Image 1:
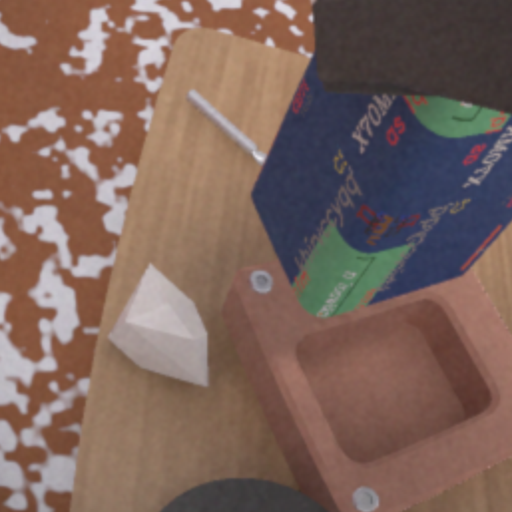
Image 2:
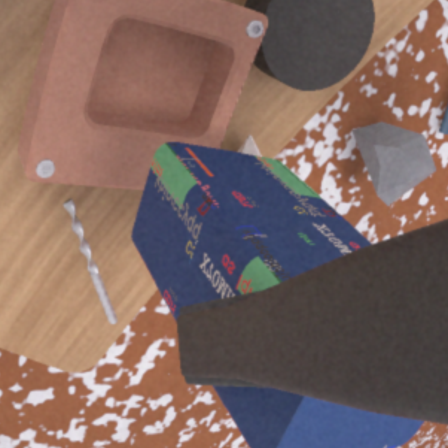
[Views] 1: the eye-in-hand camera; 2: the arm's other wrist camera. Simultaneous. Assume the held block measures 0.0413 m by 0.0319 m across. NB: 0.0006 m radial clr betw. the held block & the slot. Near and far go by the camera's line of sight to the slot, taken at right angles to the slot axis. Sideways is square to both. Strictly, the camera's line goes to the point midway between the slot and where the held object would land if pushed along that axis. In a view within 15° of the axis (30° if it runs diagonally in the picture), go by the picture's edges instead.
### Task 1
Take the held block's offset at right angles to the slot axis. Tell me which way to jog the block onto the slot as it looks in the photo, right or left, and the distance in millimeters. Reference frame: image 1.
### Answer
Right, 25.9 millimeters

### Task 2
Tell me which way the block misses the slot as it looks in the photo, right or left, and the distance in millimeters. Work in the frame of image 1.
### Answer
Left, 25.9 millimeters

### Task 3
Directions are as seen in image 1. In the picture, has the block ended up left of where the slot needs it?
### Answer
Yes

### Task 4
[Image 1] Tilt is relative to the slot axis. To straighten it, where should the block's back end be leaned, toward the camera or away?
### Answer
It should be leaned toward the camera.

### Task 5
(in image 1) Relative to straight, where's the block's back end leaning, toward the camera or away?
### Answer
It's leaning away from the camera.

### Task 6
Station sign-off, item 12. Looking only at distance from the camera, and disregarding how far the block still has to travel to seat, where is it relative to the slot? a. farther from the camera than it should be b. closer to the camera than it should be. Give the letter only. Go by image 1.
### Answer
a

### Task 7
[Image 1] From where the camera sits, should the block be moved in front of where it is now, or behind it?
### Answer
in front

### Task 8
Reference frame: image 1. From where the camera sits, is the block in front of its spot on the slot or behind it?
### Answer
behind
